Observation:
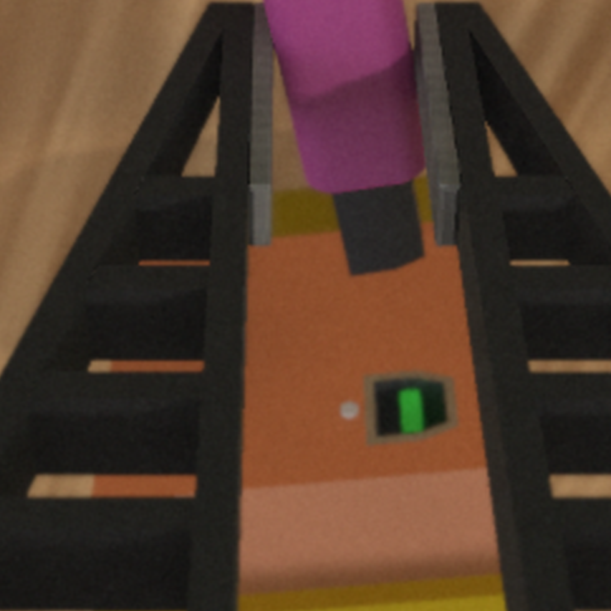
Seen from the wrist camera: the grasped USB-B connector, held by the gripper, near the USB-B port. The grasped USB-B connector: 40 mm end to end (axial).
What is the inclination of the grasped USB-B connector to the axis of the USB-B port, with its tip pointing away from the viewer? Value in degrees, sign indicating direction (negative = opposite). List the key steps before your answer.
Tip at [386, 244]
20 mm back along its center line: [351, 79]
If it were straight, that would be at [363, 72]
The difference has a component of 4.6 px toward the viewer
At about 6.08 px/mm, that's 4.6 / 6.08 = 0.8 mm
Its tail end leans asin(0.8 / 20) = 2° that way, so its tip points away from the viewer
Answer: 2
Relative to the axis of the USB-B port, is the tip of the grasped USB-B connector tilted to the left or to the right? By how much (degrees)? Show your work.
Tip at [386, 244]
20 mm back along its center line: [351, 79]
If it were straight, that would be at [363, 72]
The difference has a component of 12.3 px to the left
At about 11.1 px/mm, that's 12.3 / 11.1 = 1.1 mm
Its tail end leans asin(1.1 / 20) = 3° that way, so its tip points to the right
Answer: 3° right
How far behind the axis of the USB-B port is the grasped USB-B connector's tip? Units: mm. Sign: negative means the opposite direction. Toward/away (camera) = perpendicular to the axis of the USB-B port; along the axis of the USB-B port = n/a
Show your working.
Tip at [386, 244], USB-B port at [410, 405]
Gap along the axis ≈ 30.7 mm
Pushed straight in, it lands at [416, 468]
Its miss has a component of 63.5 px toward the viewer
Scale that way ≈ 6.77 px/mm
Offset = 63.5 / 6.77 = 9.4 mm
Answer: -9.4
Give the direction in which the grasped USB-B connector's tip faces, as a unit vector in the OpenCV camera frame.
[0.19, 0.81, 0.55]
